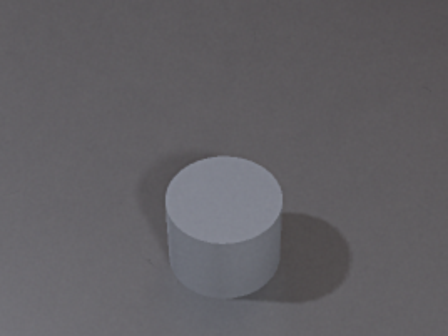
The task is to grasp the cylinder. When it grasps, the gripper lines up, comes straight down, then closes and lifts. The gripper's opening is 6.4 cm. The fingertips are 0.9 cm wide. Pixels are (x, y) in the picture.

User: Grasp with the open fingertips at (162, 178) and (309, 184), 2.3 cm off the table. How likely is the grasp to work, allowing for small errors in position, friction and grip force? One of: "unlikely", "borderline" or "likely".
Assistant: unlikely
